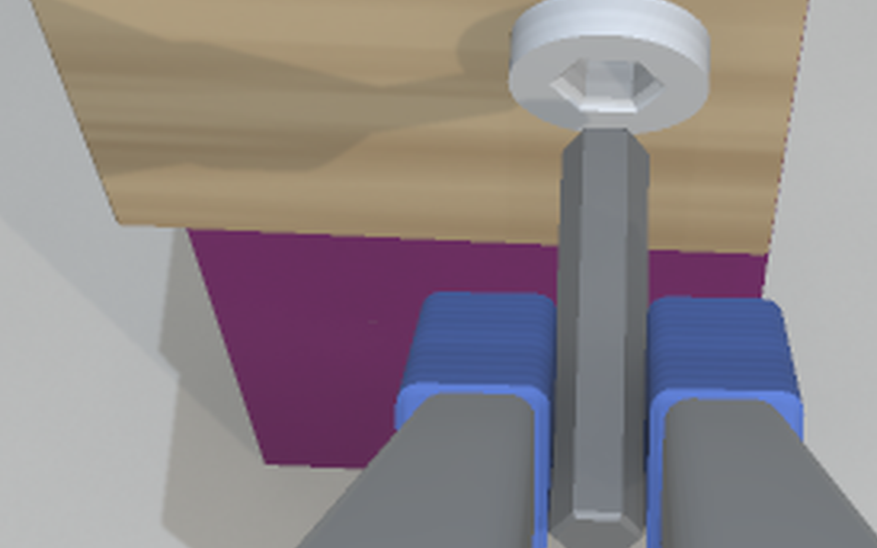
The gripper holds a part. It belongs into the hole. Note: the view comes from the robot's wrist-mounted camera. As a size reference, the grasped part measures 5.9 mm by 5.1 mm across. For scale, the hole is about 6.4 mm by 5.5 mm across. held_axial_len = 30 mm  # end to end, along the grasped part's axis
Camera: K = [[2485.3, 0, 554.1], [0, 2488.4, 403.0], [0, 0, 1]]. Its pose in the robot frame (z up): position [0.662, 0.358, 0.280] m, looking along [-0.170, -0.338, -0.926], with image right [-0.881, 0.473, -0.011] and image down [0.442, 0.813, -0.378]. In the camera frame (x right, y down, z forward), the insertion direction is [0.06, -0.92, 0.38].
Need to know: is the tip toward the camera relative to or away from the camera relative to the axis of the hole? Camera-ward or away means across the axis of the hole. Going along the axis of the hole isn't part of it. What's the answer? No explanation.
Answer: Away
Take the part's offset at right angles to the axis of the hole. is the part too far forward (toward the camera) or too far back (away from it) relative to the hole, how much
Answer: too far back, 3 mm
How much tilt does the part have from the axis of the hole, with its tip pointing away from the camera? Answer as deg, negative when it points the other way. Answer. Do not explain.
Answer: 11
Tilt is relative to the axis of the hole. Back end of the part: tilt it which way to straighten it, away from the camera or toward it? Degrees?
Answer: Away from the camera, 11°
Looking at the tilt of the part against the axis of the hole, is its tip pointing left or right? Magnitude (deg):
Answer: Left, 1°
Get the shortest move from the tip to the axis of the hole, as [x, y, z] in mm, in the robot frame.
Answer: [0.0, 0.0, 2.6]
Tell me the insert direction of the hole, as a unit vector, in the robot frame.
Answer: [-0.52, -0.85, 0.00]
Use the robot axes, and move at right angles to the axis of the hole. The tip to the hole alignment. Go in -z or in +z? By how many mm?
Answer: +z, 3 mm
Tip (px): [605, 149]
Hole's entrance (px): [608, 86]
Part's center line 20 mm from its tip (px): [600, 396]
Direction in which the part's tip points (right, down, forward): [0.03, -0.83, 0.55]
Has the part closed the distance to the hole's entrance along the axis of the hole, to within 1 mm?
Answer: No
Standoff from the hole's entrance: 3 mm
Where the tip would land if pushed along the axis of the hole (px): [608, 105]
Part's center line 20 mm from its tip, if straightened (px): [590, 424]
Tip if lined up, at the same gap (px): [606, 130]
